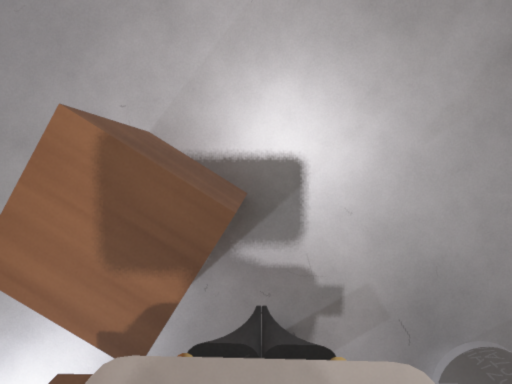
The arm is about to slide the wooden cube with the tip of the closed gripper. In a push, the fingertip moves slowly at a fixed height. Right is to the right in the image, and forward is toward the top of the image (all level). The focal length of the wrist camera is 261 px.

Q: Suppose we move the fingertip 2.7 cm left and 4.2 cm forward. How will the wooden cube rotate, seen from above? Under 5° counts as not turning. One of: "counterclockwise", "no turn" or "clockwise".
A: counterclockwise

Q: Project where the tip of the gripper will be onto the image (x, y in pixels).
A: [194, 208]

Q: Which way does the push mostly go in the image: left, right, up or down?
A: up

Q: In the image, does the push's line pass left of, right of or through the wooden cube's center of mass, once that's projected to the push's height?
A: Right of it

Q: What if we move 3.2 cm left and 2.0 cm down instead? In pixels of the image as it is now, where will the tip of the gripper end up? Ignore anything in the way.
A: [195, 287]

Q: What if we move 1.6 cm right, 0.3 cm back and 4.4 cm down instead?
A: [290, 274]

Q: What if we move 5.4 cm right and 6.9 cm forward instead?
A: [406, 137]
